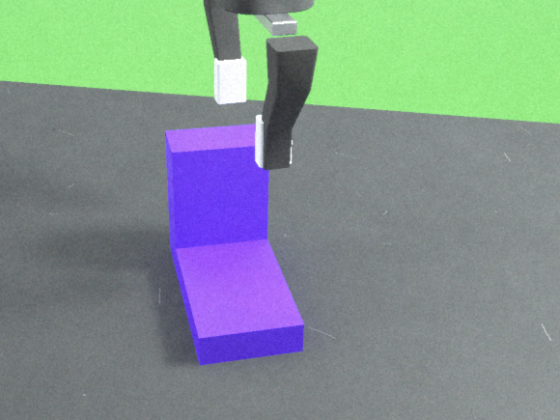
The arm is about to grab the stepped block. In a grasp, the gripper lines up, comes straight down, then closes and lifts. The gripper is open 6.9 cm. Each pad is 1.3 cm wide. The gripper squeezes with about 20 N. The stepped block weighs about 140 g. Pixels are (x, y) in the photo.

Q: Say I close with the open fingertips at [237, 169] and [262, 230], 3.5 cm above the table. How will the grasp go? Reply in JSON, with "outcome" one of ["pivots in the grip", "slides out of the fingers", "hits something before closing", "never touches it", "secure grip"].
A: {"outcome": "secure grip"}
